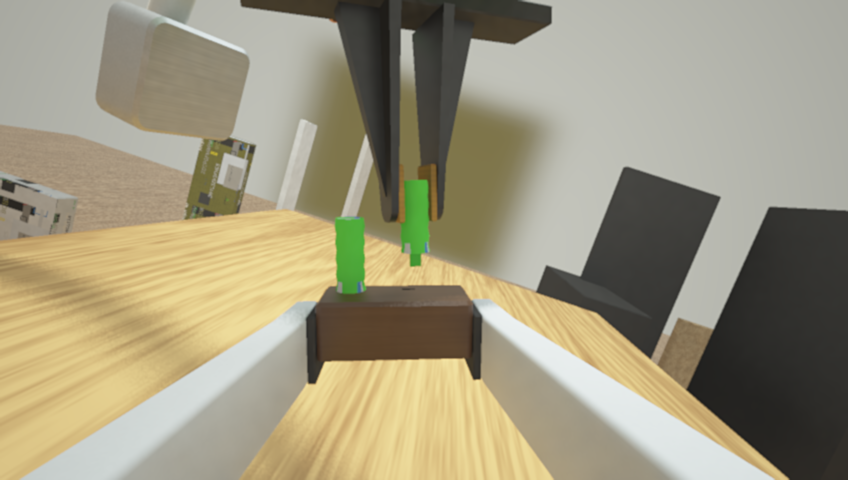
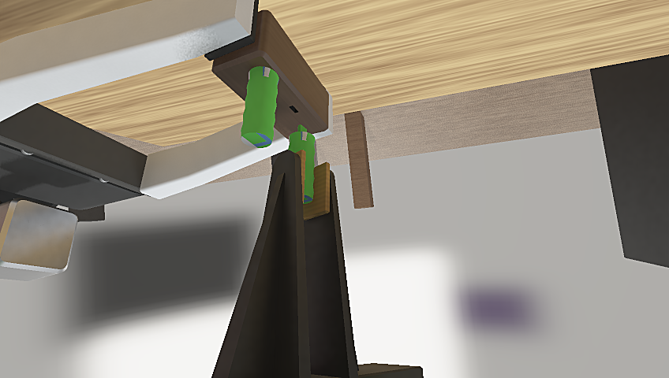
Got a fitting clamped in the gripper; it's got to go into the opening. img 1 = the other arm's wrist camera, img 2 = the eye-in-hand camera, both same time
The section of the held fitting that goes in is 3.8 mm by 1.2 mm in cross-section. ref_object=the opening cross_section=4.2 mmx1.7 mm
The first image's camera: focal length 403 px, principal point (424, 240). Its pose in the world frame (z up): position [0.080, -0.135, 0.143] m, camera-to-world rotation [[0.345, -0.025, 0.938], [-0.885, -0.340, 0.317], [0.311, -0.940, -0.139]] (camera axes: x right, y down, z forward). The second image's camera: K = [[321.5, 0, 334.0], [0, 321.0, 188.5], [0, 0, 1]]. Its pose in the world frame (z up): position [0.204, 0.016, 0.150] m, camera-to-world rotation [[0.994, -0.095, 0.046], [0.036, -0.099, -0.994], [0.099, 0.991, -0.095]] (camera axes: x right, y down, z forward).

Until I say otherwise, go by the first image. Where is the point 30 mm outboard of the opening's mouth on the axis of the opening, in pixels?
(408, 193)
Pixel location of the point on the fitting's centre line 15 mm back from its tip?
(414, 219)
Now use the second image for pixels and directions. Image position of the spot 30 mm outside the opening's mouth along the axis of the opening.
(288, 187)
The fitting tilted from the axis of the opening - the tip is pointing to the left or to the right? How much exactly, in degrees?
0°
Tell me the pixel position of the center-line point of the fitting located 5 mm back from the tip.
(301, 139)
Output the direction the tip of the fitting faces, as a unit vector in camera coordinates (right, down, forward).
[0.00, -0.91, 0.41]
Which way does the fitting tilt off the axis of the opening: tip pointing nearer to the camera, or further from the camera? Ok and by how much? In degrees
2° further
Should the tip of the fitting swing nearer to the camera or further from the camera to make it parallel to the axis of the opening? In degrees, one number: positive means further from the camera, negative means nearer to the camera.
-2
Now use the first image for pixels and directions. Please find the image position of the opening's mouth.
(408, 289)
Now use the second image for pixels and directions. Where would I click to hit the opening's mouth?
(293, 109)
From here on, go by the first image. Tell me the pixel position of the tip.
(415, 266)
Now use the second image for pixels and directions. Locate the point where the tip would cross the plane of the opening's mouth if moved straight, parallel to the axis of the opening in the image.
(303, 111)
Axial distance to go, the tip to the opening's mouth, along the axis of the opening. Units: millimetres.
6.8 mm
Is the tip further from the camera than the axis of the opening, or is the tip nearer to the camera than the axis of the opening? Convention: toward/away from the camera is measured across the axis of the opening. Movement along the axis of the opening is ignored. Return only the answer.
further
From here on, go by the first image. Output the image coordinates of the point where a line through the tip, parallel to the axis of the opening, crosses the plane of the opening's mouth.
(415, 286)
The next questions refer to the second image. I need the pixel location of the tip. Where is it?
(302, 127)
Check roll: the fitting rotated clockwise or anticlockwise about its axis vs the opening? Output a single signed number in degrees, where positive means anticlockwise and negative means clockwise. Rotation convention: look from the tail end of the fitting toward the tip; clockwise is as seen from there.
+8
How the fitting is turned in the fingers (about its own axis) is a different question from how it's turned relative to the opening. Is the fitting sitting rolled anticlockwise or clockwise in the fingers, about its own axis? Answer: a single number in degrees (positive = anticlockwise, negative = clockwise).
-11
